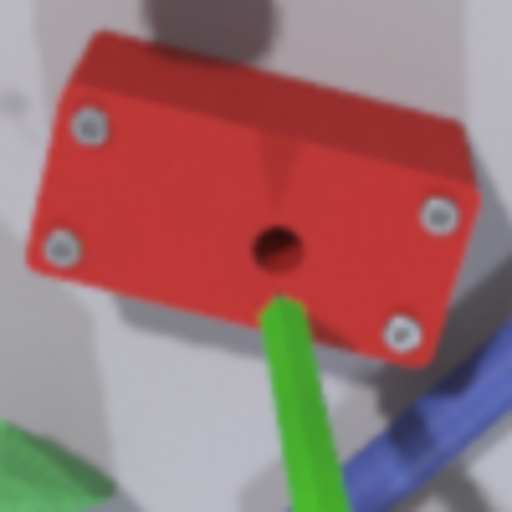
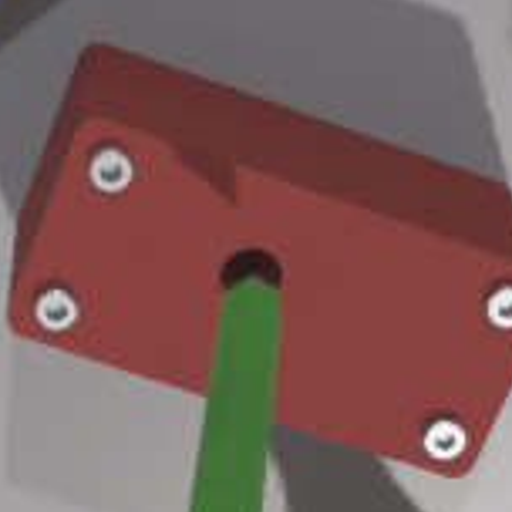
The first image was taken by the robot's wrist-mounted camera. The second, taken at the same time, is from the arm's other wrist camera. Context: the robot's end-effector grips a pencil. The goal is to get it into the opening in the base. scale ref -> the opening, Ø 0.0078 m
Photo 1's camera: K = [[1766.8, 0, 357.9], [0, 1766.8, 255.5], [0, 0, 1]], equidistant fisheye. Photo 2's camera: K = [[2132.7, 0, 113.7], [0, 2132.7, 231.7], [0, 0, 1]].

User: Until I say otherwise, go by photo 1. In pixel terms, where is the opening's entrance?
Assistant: (278, 250)
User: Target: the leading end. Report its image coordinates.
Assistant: (278, 294)
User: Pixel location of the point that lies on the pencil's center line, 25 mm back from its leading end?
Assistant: (293, 369)
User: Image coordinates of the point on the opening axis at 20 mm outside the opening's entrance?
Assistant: (272, 305)
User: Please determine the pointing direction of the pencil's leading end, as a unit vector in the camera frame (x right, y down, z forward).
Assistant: [-0.12, -0.38, 0.92]
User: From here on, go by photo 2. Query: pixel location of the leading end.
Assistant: (256, 275)
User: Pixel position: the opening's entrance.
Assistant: (251, 277)
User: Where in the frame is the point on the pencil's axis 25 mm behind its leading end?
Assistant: (244, 364)
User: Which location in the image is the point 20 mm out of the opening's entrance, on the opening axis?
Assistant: (262, 346)
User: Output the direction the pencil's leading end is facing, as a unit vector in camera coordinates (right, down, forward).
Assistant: [0.11, -0.36, 0.92]
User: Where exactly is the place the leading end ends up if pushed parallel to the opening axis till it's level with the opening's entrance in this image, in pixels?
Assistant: (252, 250)
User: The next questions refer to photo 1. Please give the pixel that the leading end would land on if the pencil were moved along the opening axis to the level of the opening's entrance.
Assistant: (280, 273)
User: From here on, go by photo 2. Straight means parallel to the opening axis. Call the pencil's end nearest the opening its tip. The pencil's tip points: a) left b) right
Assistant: b
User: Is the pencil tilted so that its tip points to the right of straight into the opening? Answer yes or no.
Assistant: yes
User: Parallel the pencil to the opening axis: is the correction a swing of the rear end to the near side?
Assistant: no
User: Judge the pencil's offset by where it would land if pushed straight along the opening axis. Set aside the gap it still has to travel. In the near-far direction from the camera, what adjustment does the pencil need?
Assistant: Move it farther from the camera.
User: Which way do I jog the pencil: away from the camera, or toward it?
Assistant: away
